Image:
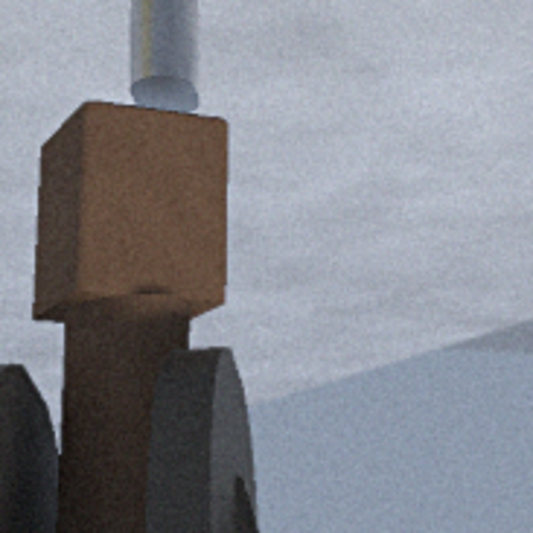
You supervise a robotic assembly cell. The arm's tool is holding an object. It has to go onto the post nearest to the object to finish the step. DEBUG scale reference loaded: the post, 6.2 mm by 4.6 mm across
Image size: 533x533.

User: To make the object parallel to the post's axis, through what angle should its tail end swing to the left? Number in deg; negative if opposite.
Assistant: -1

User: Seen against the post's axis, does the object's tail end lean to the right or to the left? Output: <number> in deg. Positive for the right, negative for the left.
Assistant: -1

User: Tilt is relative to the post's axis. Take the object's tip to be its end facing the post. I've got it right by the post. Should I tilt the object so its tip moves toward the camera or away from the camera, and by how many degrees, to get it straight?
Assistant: Tip away from the camera, 10°

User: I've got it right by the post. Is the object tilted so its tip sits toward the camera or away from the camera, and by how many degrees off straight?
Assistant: Tip toward the camera, 10°

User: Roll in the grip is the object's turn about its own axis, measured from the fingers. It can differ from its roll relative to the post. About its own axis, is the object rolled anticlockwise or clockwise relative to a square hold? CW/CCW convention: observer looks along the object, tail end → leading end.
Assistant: clockwise

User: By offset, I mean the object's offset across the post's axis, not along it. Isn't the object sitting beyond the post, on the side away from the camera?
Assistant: No

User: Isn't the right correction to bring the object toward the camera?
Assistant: No

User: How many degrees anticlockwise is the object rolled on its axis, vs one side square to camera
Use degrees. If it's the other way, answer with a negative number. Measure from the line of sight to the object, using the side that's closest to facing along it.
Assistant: -17

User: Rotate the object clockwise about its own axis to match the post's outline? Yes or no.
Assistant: no

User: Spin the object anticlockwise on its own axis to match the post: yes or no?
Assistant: yes
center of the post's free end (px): [165, 96]
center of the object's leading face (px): [132, 131]
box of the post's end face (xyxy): [129, 75, 199, 116]
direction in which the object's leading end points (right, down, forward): [-0.03, -0.97, 0.26]
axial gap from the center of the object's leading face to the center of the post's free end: 3.9 mm
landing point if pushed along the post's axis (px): [133, 82]
